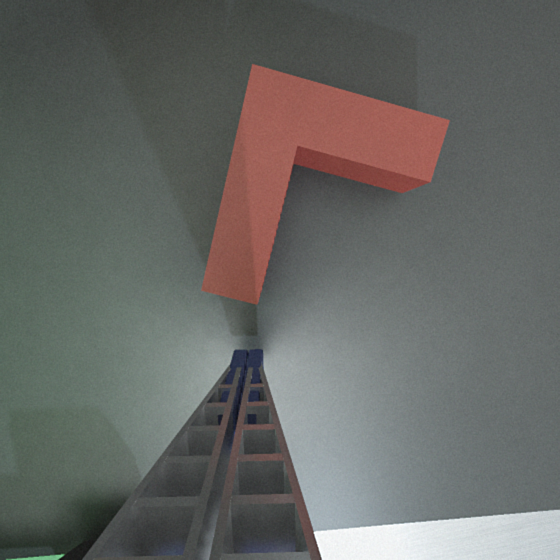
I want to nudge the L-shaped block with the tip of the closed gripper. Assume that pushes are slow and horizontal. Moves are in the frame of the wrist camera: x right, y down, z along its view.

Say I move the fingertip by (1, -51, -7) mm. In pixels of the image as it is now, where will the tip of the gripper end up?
(249, 242)

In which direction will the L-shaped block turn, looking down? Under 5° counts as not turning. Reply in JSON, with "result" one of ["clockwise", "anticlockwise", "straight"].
{"result": "clockwise"}
